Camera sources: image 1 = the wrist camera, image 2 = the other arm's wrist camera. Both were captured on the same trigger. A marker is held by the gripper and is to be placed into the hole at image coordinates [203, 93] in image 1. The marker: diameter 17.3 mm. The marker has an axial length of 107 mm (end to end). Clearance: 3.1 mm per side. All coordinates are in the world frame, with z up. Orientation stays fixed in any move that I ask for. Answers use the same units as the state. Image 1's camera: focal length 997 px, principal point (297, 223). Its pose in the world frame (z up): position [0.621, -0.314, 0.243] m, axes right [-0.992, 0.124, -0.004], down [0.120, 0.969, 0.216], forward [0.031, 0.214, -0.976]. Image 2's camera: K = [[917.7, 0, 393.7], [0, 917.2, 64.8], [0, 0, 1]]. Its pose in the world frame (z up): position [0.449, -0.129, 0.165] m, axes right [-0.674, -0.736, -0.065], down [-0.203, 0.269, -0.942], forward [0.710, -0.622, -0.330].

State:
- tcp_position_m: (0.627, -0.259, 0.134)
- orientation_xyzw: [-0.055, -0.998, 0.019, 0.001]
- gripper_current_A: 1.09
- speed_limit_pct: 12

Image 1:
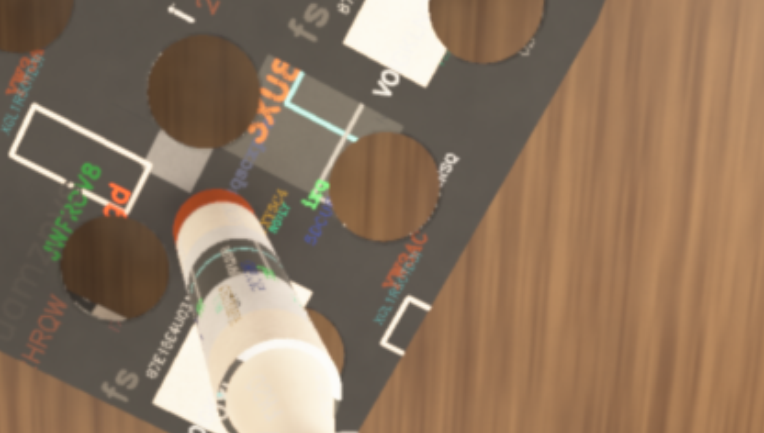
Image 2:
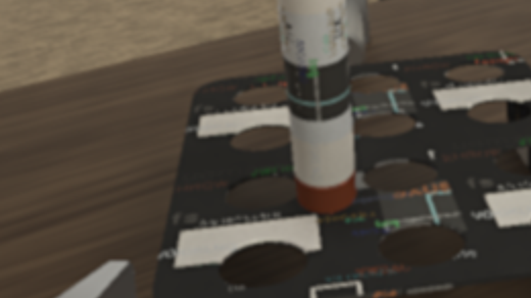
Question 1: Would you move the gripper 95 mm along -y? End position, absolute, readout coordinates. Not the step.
(0.627, -0.354, 0.134)
